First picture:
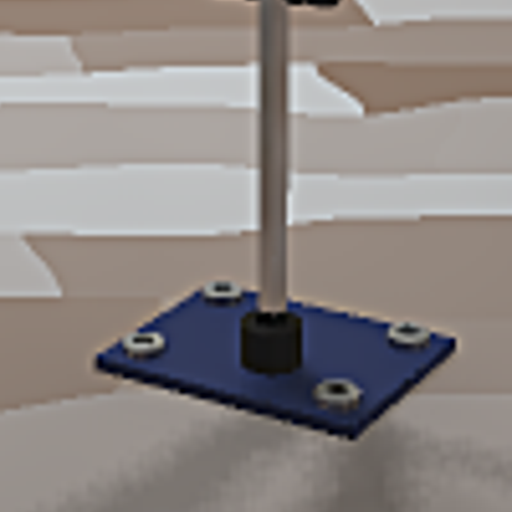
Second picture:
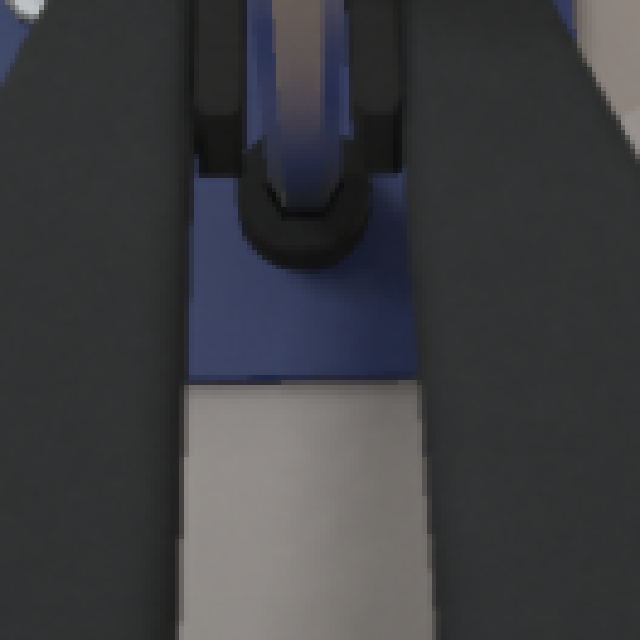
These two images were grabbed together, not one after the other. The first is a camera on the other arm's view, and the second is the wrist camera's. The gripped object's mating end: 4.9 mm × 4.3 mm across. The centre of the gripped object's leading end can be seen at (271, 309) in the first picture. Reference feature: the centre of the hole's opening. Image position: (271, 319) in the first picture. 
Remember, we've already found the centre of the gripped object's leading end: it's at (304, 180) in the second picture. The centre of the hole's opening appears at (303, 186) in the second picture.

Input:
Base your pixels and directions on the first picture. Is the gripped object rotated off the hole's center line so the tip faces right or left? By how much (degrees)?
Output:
0 degrees

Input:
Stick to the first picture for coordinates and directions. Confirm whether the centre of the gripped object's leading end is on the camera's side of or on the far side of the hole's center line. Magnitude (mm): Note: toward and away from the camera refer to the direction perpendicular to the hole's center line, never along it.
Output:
0 mm

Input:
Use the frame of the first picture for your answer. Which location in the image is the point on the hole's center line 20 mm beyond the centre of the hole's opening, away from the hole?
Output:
(272, 193)

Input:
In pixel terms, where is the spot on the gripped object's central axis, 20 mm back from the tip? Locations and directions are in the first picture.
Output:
(272, 182)

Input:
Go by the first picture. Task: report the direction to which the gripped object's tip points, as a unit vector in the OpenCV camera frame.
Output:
[0.04, 0.93, 0.37]

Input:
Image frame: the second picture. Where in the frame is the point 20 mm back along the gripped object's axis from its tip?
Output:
(301, 101)

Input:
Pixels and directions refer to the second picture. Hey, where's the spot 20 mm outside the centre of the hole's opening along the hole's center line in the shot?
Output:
(301, 109)

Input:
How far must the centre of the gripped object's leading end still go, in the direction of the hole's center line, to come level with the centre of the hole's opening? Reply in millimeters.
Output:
2 mm

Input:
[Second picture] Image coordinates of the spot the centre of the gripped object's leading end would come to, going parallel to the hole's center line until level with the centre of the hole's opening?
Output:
(304, 186)

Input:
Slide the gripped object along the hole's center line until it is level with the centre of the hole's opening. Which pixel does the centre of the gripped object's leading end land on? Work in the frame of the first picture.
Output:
(271, 319)
